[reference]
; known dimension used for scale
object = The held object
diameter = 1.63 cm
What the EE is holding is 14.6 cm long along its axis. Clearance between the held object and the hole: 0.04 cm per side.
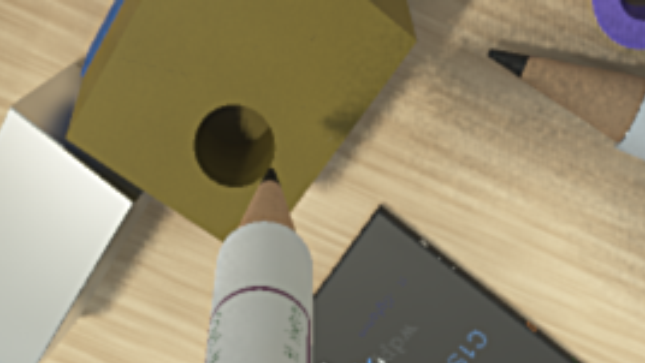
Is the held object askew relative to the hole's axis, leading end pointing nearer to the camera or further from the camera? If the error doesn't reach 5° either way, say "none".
none
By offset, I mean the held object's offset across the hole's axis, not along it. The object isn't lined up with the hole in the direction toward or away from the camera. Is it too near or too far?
Too near
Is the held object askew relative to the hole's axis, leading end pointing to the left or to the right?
right
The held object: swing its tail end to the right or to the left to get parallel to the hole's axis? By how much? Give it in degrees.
right, 2°
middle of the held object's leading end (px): [271, 171]
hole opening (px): [234, 147]
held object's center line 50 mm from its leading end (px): [261, 313]
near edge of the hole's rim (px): [234, 104]
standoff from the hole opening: 25.6 mm
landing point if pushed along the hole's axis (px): [270, 117]
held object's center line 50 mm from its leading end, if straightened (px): [271, 308]
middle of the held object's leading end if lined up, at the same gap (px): [231, 202]
